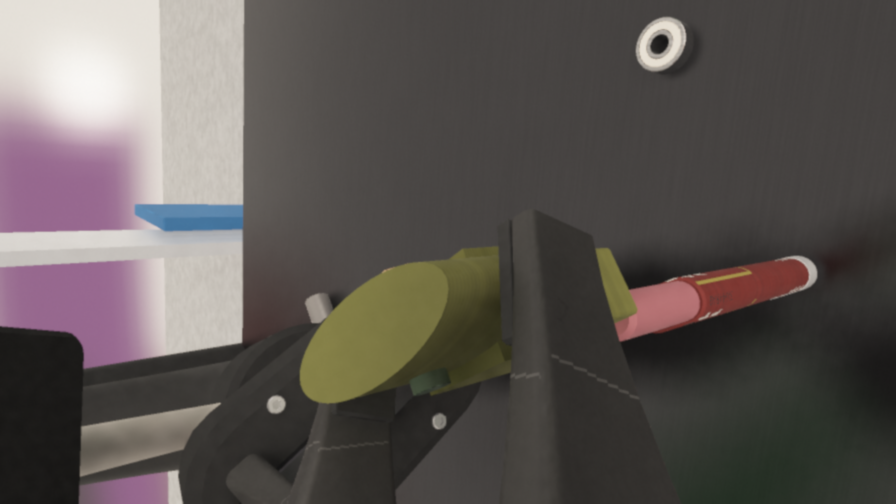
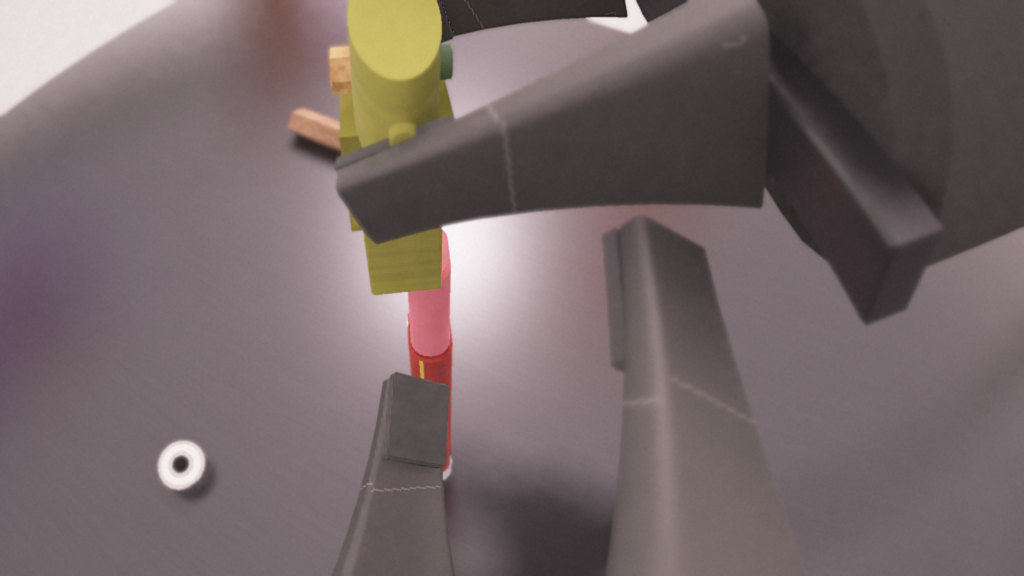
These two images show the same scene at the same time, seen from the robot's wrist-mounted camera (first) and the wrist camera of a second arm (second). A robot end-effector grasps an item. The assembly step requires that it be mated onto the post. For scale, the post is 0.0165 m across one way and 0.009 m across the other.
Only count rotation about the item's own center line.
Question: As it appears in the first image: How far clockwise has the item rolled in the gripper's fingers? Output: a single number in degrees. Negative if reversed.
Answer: -3
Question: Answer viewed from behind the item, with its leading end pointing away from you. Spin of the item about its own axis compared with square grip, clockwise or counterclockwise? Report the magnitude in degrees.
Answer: counterclockwise, 3°
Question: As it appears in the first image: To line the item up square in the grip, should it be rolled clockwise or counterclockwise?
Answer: clockwise
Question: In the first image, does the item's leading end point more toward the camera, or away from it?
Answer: away
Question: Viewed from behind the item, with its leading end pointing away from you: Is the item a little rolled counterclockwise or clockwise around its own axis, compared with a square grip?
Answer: counterclockwise
